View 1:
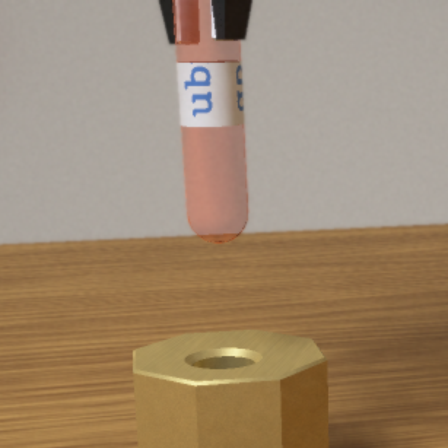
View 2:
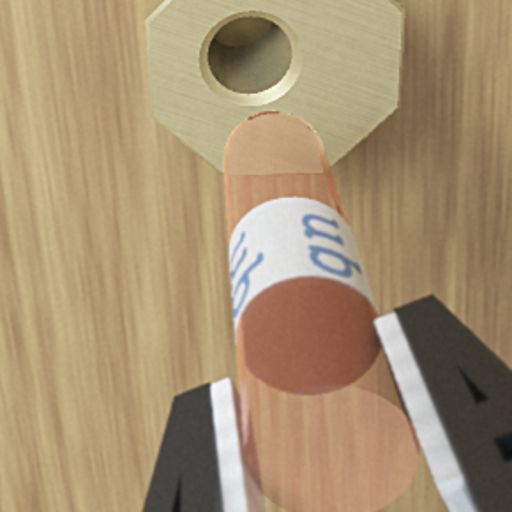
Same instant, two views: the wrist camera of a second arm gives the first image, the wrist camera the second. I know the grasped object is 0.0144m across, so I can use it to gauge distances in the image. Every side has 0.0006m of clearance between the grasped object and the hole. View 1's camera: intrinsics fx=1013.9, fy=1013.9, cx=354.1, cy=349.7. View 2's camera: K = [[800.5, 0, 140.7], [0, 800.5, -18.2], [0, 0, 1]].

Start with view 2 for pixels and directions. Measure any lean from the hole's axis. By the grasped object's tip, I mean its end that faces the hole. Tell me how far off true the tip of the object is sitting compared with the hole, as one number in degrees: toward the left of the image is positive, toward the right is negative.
-2°
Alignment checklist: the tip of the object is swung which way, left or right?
right
